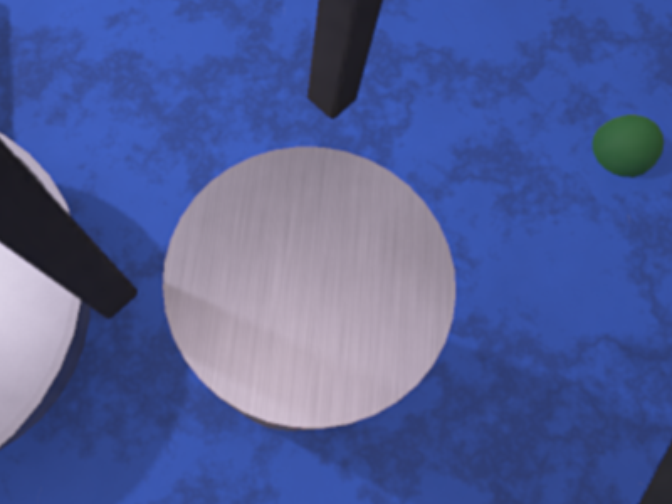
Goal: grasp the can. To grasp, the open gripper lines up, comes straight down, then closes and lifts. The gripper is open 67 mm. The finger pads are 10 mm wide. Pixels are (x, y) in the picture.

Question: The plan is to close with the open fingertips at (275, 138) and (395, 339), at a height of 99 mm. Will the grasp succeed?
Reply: No
